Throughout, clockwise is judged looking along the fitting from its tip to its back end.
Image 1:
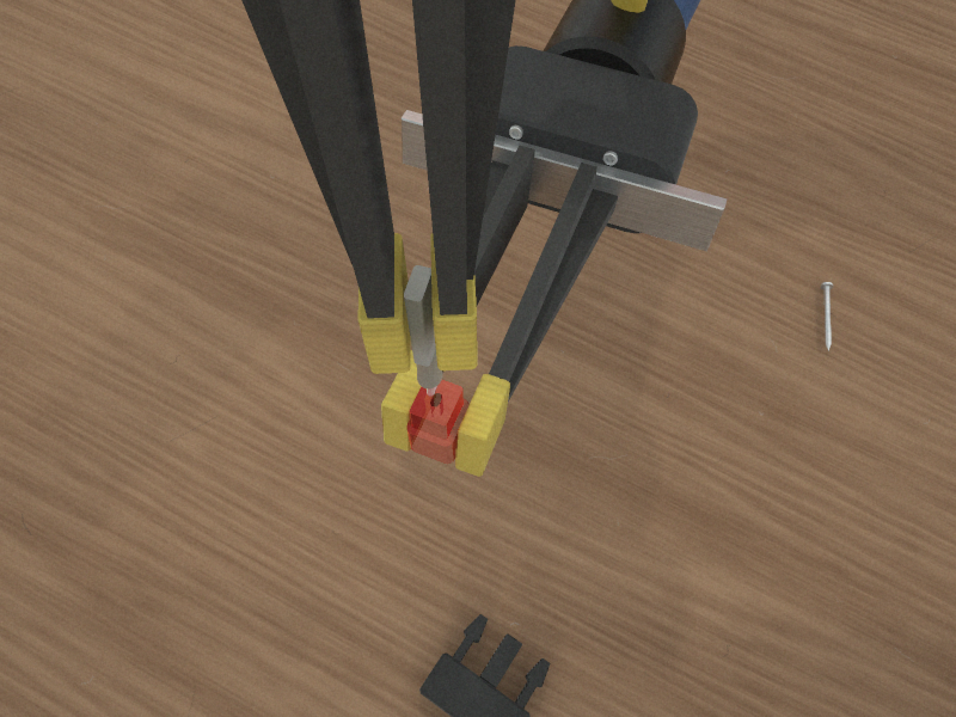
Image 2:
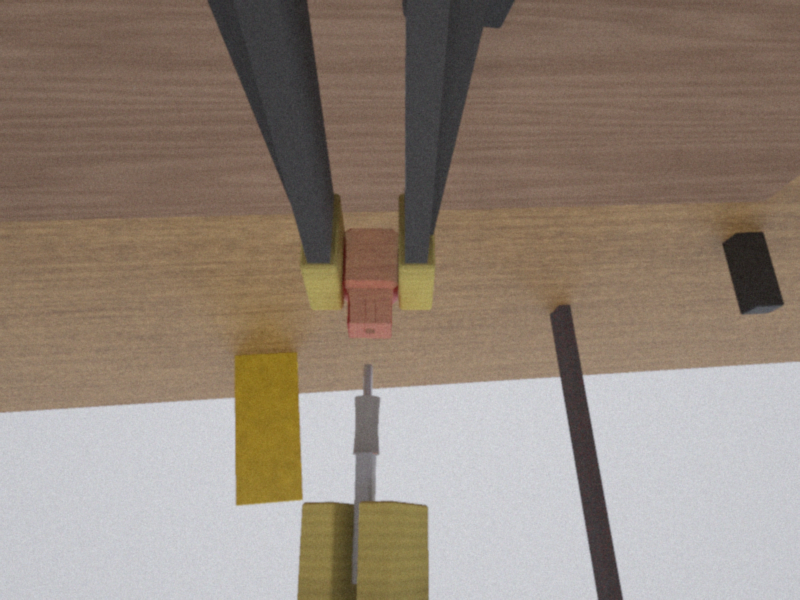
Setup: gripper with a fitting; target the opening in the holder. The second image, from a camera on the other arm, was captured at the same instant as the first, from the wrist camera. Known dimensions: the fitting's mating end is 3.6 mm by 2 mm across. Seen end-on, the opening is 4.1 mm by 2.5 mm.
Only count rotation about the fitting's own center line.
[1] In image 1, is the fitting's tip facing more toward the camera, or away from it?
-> Away
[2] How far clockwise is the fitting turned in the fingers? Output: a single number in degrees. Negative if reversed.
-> -18
